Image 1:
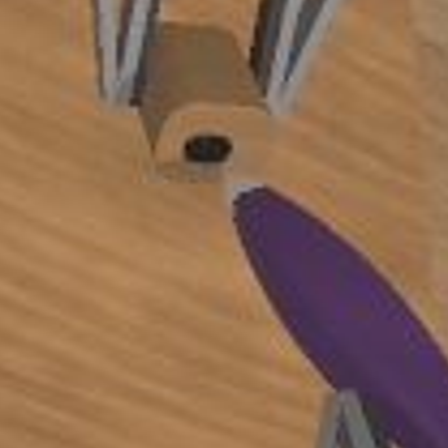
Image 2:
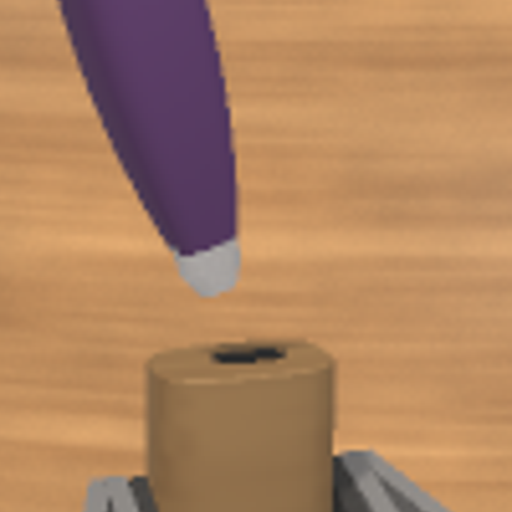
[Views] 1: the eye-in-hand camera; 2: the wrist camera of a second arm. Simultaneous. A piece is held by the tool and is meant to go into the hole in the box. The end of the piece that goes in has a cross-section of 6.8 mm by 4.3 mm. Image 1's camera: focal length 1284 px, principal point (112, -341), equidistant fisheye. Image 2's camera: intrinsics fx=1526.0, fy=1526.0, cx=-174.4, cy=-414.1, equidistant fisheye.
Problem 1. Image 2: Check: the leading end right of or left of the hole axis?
Left
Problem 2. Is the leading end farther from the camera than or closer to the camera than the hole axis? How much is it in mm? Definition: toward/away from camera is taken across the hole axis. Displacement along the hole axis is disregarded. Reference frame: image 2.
0 mm
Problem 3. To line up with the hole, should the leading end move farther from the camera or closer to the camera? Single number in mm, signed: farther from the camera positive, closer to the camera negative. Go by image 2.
0
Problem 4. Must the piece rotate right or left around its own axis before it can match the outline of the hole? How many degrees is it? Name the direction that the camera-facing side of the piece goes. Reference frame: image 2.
12° left
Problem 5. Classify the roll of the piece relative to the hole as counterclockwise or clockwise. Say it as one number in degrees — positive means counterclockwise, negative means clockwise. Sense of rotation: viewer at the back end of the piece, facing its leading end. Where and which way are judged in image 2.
12
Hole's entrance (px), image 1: (207, 149)
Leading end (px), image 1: (234, 183)
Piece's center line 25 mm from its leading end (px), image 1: (320, 287)
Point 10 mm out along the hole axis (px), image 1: (221, 187)
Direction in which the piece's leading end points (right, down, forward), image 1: [-0.40, -0.28, 0.87]
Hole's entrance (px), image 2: (249, 356)
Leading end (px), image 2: (218, 290)
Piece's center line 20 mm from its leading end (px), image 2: (164, 110)
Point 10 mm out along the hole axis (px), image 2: (249, 262)
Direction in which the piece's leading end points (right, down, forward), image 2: [0.28, 0.92, -0.26]
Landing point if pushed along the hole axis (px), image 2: (218, 356)
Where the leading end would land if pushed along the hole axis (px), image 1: (224, 156)
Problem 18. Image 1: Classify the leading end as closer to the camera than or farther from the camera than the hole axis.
Farther
